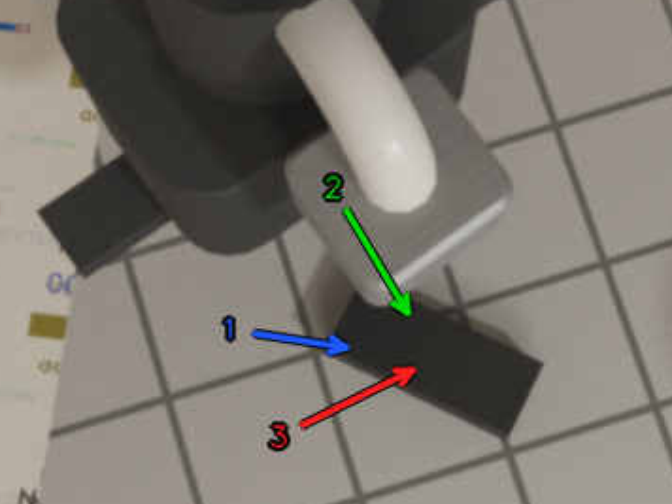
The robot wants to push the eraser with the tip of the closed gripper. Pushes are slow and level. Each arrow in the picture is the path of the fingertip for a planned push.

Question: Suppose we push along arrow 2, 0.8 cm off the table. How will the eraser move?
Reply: It slides, and turns counterclockwise by about 20° (seen from above).
